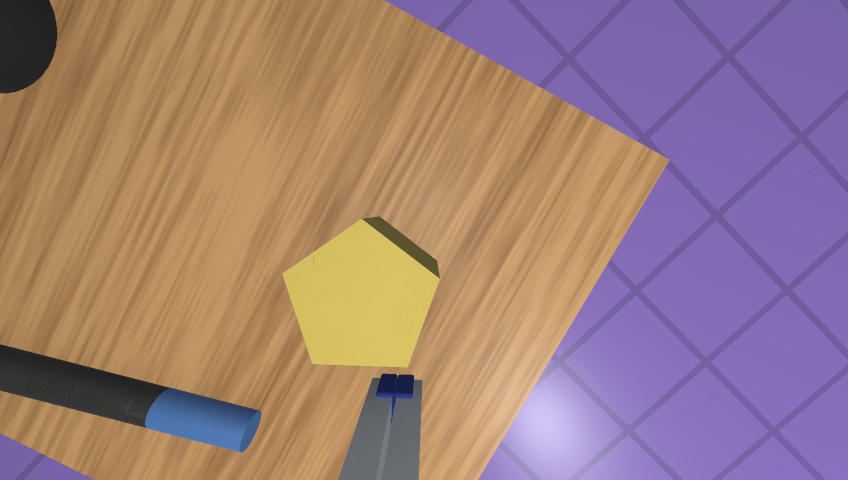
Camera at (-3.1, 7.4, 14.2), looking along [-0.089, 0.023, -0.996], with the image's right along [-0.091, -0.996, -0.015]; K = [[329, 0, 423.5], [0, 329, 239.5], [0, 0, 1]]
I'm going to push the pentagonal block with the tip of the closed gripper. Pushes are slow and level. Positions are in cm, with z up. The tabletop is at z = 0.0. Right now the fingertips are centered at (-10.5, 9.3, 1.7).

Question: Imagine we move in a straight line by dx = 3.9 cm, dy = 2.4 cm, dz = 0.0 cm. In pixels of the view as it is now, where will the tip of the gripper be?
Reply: (327, 307)

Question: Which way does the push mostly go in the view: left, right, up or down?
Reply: up

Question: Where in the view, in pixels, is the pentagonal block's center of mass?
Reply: (370, 287)

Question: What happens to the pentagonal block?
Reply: It slides, and turns clockwise by about 30° (seen from above).
